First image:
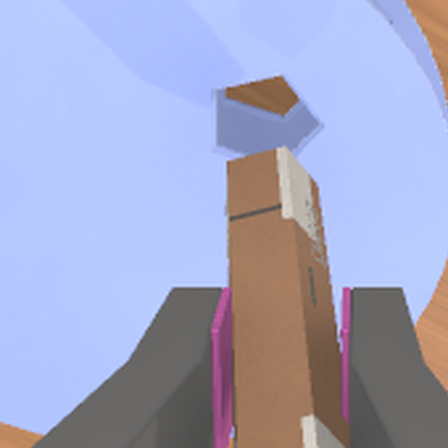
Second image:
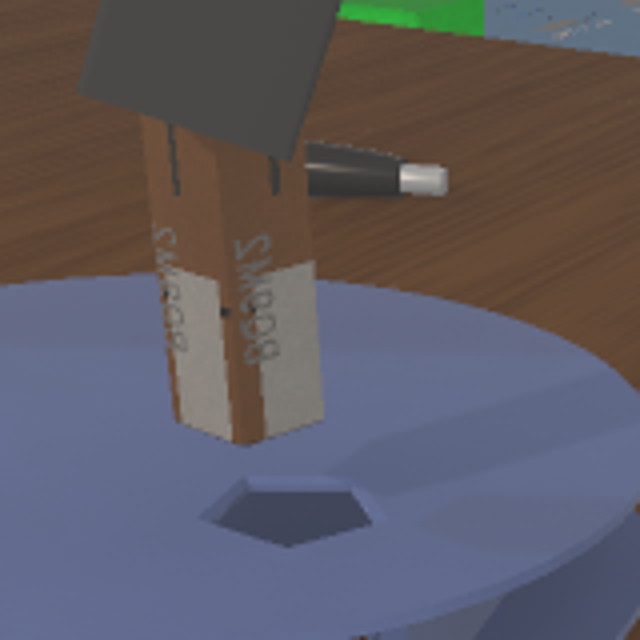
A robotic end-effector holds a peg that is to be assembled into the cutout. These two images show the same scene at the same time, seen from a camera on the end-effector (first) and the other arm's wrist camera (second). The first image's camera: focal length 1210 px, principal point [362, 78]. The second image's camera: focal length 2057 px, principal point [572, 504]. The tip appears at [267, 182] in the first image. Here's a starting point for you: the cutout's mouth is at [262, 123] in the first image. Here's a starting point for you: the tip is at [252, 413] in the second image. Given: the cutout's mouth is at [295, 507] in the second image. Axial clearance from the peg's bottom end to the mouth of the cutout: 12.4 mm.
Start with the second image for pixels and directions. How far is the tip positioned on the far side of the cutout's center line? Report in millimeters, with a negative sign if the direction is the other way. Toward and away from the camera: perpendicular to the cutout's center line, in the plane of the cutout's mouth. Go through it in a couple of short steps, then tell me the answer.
The second image: tip at [252, 413], cutout at [295, 507]
The first image: tip at [267, 182], cutout at [262, 123]
Let g be the gap along the axis, d the offset away from the second image's camera, and s the offset to the right in the second image
s ≈ -4.6 mm
In the second image it looks 10.8 mm out along the axis: 0.92 g + 0.39 d = 10.8
In the first image it looks 2.3 mm across the axis (right is positive): -0.98 d - 0.19 s = 2.3
Solving: g = 12.4 mm, d = -1.5 mm
Answer: -1.5
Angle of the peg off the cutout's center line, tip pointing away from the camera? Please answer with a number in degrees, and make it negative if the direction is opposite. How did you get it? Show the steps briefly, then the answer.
If it were straight, the peg would be seen about 69° from end-on
It's seen about 63° from end-on
Its back end leans 69 - 63 = 6° towards the camera, so its tip points away from the camera
Answer: 6
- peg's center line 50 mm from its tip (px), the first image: [284, 398]
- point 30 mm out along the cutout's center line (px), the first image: [249, 223]
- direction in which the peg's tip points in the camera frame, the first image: [-0.11, -0.54, 0.83]
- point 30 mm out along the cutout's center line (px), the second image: [288, 260]
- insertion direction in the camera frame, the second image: [-0.03, 0.92, 0.39]
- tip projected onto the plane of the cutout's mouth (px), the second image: [255, 512]
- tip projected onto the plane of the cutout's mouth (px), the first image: [271, 143]
